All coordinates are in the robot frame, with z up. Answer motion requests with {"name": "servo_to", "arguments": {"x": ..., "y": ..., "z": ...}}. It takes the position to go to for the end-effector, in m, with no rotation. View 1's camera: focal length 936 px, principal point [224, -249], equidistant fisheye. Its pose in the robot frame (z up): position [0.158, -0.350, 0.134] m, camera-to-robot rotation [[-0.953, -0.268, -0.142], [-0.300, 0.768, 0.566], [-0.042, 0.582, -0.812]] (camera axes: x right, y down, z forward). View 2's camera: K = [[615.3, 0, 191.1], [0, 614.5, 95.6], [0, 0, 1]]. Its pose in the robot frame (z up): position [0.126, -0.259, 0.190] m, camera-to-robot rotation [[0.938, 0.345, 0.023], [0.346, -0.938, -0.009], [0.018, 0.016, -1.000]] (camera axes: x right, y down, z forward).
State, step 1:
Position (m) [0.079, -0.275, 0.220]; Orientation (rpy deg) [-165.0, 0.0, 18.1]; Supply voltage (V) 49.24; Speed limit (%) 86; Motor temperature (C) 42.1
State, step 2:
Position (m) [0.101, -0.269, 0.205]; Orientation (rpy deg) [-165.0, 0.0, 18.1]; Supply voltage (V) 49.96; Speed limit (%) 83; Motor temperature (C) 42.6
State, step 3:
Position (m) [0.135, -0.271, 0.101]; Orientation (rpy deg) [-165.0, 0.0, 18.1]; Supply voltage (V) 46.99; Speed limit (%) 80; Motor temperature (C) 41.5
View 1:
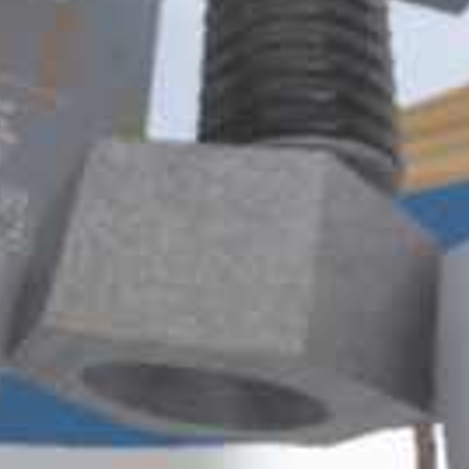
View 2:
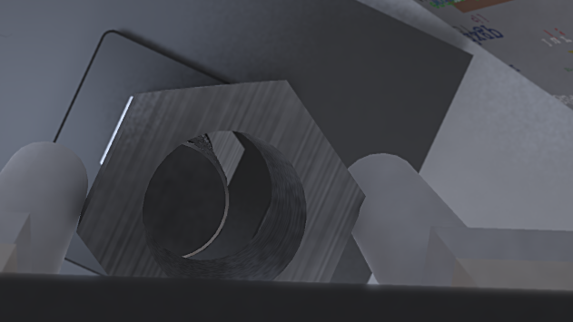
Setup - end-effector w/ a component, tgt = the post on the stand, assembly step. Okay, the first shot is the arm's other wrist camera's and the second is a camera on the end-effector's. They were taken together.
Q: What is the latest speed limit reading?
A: 80%
